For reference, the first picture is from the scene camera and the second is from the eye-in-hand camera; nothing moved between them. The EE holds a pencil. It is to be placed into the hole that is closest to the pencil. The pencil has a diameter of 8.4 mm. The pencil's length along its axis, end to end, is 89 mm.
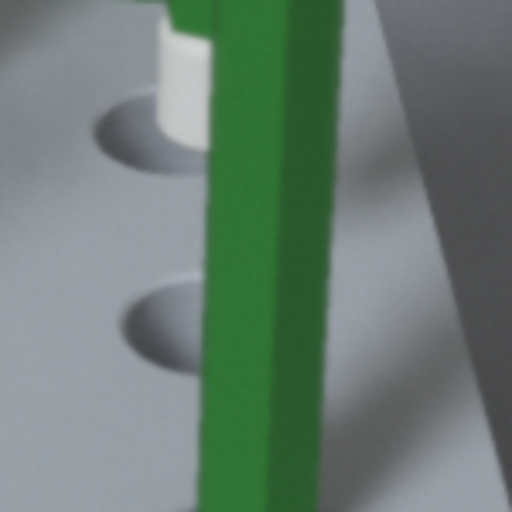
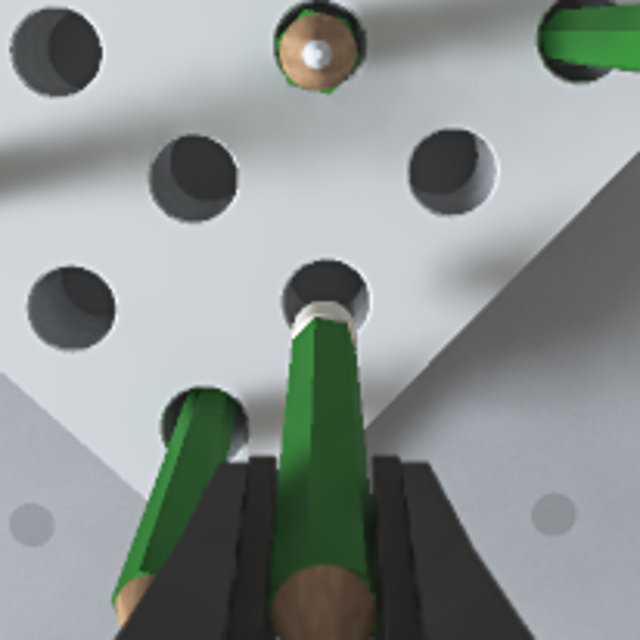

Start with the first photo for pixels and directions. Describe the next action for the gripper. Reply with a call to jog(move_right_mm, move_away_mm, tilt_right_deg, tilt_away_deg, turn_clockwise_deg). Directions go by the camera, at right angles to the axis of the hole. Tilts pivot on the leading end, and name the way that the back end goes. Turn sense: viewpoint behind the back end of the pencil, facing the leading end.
jog(0.1, 0.4, 0, 0, 0)
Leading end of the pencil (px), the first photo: (218, 131)
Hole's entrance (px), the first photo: (214, 323)
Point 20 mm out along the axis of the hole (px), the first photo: (222, 73)
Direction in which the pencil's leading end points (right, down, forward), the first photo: [0.00, 0.80, 0.60]
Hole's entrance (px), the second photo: (327, 302)
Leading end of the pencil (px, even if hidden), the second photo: (324, 329)
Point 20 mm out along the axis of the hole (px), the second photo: (327, 336)
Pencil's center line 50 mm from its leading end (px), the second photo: (324, 463)
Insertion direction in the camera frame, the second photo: [0.00, -0.15, 0.99]
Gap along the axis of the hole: 15.8 mm
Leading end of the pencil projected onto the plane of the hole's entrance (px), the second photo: (324, 303)
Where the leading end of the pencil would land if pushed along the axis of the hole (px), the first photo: (212, 326)
